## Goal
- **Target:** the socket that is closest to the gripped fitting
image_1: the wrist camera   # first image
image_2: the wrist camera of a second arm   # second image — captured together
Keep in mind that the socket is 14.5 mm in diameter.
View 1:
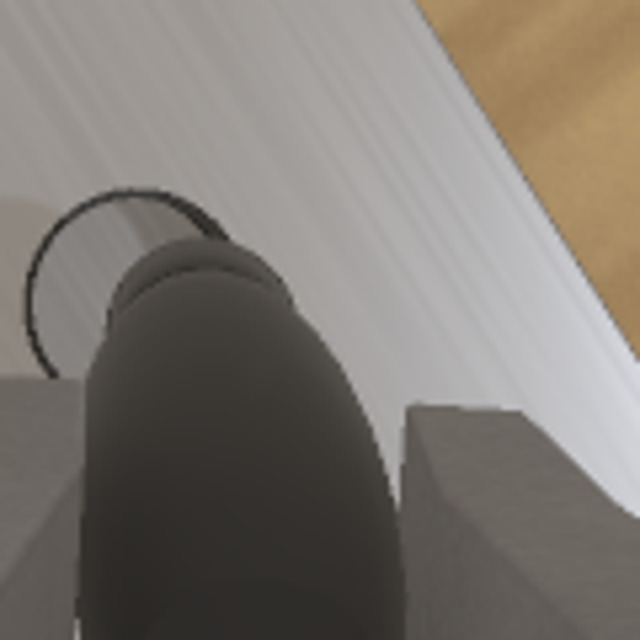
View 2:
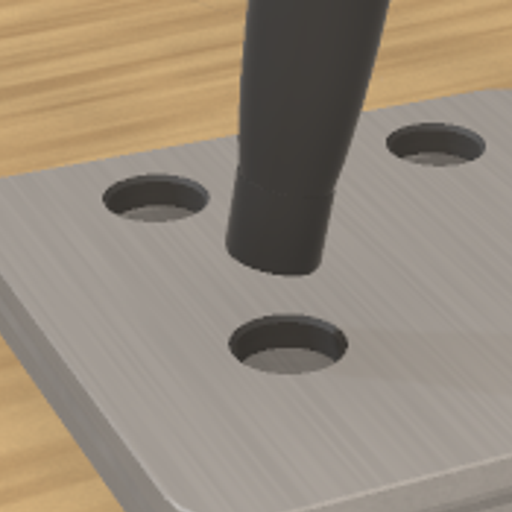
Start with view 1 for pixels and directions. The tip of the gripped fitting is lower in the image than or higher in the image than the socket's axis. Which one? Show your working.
Tip at [201, 331], socket at [137, 303]
Gap along the axis ≈ 11.8 mm
Pushed straight in, it lands at [165, 314]
Its miss has a component of 11.0 px toward the bottom of the picture
Scale that way ≈ 14.53 px/mm
Offset = 11.0 / 14.53 = 0.8 mm
=> Lower
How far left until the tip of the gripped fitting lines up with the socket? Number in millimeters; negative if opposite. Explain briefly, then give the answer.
Tip at [201, 331], socket at [137, 303]
Gap along the axis ≈ 11.8 mm
Pushed straight in, it lands at [165, 314]
Its miss has a component of 28.1 px right
Scale that way ≈ 14.15 px/mm
Offset = 28.1 / 14.15 = 2.0 mm
=> 2.0
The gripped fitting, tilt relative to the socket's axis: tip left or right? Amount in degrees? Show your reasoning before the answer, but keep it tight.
Tip at [201, 331]
50 mm back along its center line: [234, 560]
If it were straight, that would be at [421, 433]
The difference has a component of 180.9 px left
At about 20.02 px/mm, that's 180.9 / 20.02 = 9.0 mm
Its back end leans asin(9.0 / 50) = 10° that way, so its tip points right
=> Right, 10°
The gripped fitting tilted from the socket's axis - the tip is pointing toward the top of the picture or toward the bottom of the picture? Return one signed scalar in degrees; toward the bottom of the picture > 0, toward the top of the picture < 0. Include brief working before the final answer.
Tip at [201, 331]
50 mm back along its center line: [234, 560]
If it were straight, that would be at [421, 433]
The difference has a component of 127.1 px toward the bottom of the picture
At about 20.83 px/mm, that's 127.1 / 20.83 = 6.1 mm
Its back end leans asin(6.1 / 50) = 7° that way, so its tip points toward the top of the picture
=> -7
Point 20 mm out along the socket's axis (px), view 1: [198, 332]
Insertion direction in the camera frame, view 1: [-0.15, 0.07, 0.99]
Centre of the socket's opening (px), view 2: [288, 343]
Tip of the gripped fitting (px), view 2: [272, 256]
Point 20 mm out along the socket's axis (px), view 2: [285, 199]
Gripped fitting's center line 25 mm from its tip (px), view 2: [308, 57]
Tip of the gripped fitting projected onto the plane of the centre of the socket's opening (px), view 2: [274, 339]
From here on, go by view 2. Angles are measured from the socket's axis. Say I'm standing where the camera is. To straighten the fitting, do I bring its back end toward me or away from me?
Toward
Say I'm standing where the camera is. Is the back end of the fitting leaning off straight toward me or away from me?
Away
